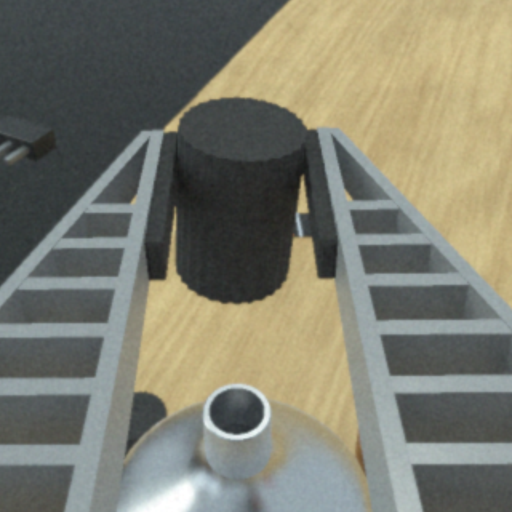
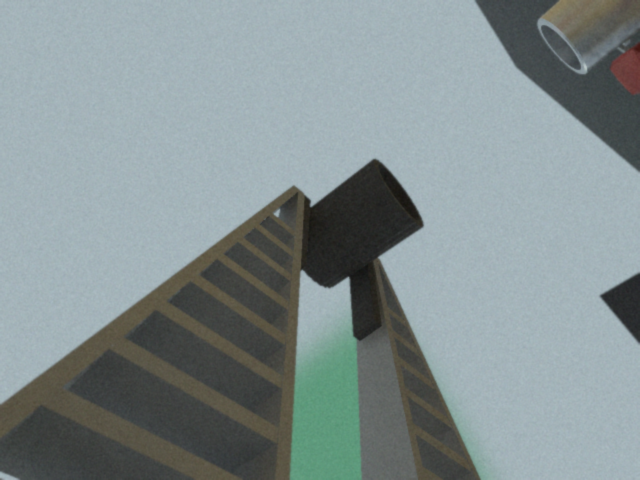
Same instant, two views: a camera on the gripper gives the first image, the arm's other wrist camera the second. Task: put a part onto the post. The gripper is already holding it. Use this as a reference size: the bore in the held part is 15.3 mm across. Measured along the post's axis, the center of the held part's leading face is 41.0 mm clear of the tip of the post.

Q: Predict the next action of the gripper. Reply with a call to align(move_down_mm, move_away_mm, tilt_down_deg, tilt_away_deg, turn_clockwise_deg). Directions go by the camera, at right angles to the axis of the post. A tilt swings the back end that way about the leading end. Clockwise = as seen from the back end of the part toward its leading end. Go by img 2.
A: align(-1.4, 2.9, 4, 2, 0)
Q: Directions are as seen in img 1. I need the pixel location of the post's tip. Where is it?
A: (236, 410)
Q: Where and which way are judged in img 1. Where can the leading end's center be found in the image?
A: (231, 264)
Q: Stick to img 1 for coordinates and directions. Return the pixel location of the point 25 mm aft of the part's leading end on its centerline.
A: (242, 133)
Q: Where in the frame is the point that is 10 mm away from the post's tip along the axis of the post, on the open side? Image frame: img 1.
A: (235, 376)
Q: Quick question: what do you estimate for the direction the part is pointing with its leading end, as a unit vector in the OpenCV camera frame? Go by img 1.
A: [-0.06, 0.84, 0.54]
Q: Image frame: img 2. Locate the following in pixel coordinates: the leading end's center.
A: (399, 192)
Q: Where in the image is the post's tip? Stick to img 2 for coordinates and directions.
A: (560, 47)
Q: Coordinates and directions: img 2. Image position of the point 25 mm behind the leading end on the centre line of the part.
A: (314, 252)
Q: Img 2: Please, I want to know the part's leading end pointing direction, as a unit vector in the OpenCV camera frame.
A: [0.75, -0.55, -0.36]
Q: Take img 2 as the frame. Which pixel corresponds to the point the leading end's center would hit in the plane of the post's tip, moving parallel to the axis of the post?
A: (568, 50)
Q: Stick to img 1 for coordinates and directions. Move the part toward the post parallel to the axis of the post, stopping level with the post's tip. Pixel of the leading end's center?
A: (236, 424)
